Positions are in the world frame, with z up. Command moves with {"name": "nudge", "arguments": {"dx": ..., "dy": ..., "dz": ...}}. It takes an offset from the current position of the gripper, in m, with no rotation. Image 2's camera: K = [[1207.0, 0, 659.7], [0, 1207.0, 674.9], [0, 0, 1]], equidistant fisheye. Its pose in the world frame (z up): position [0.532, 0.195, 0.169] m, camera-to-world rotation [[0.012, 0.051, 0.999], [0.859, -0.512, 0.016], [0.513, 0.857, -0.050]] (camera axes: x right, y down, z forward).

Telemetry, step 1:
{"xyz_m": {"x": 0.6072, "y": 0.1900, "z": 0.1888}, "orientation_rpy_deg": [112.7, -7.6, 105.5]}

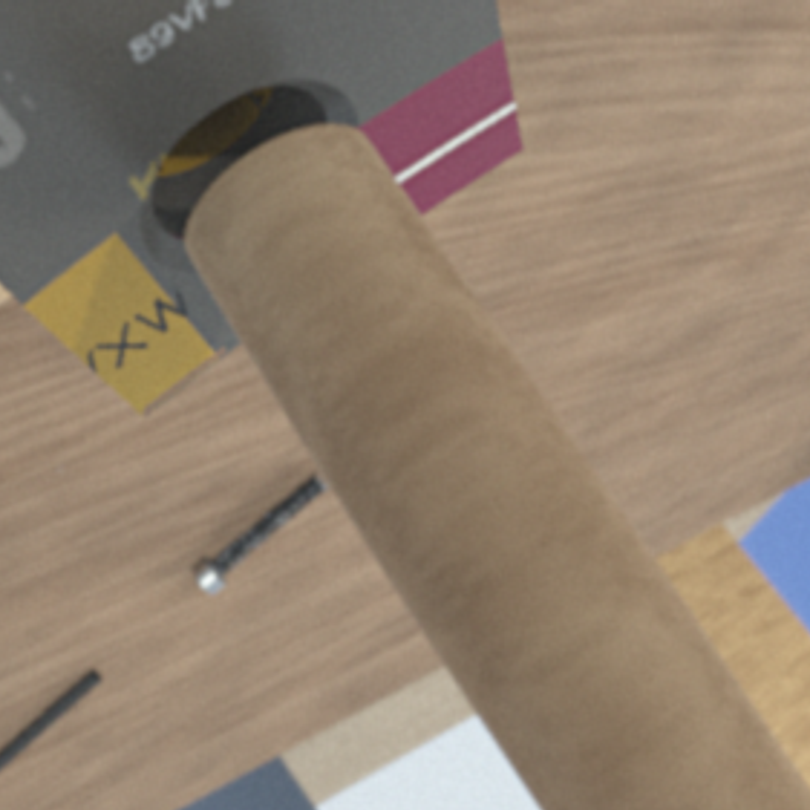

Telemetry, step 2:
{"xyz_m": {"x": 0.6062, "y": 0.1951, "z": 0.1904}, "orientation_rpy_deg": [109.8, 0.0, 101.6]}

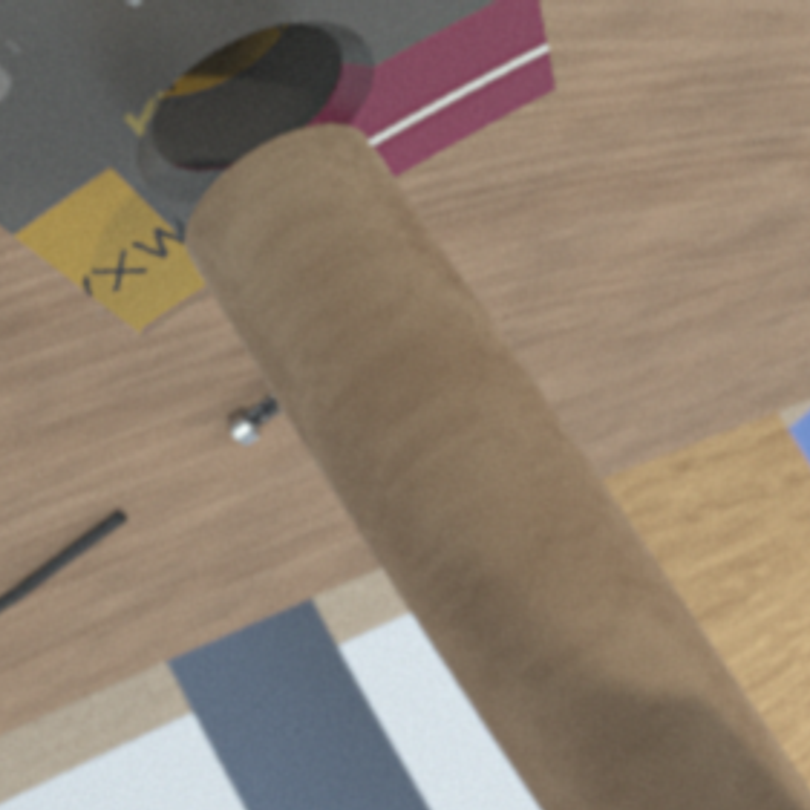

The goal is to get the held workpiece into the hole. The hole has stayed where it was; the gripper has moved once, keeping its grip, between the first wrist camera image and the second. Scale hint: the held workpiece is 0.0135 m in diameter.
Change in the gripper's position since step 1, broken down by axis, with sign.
{"x": -0.0010, "y": 0.0051, "z": 0.0016}
